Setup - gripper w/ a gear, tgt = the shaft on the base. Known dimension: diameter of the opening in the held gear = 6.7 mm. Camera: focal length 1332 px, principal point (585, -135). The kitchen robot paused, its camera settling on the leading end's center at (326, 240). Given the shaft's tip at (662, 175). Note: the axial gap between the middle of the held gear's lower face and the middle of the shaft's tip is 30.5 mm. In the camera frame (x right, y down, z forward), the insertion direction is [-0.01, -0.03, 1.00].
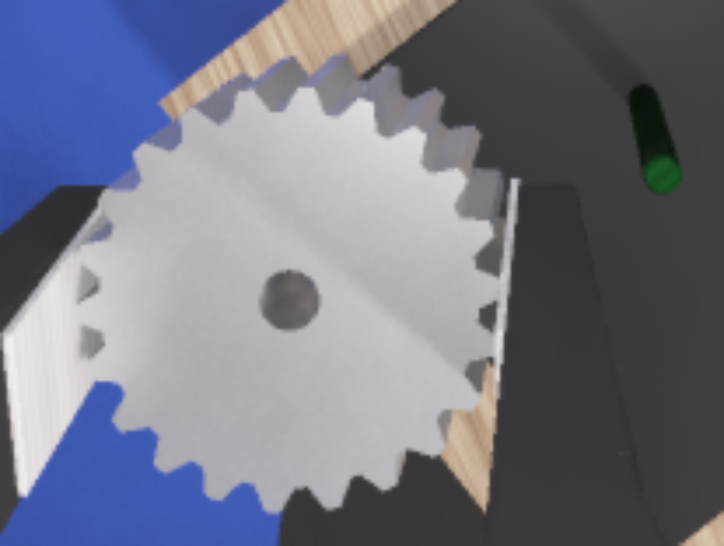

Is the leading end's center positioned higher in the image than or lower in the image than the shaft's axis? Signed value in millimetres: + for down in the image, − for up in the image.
0
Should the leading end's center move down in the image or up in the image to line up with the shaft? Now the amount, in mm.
0 mm
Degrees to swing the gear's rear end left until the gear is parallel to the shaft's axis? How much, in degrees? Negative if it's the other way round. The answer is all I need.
0
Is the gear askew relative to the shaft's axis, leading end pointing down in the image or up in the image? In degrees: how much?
0 degrees
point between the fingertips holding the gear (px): (321, 245)
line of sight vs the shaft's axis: 15 degrees
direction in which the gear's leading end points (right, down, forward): [-0.01, -0.03, 1.00]
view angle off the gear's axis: 20 degrees
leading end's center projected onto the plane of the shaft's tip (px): (364, 177)
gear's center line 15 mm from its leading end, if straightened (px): (301, 280)
